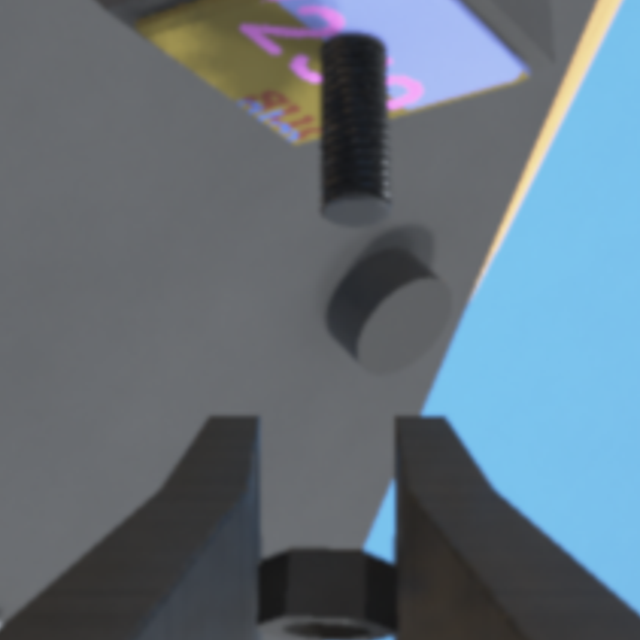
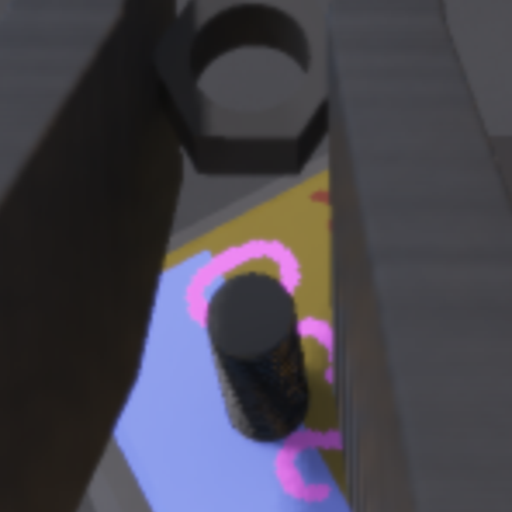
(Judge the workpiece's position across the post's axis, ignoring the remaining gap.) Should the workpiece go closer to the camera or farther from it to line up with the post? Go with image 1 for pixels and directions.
Closer
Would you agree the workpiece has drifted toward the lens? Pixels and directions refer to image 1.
No
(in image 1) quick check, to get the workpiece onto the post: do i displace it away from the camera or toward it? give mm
toward the camera, 1.0 mm
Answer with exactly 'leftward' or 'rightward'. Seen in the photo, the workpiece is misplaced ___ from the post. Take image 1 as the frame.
leftward
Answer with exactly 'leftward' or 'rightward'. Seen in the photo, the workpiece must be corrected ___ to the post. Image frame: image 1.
rightward
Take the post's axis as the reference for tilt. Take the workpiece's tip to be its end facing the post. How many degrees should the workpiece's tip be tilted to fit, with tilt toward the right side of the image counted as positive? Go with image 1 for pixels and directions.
-3°
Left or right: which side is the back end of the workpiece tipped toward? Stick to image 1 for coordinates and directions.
Left
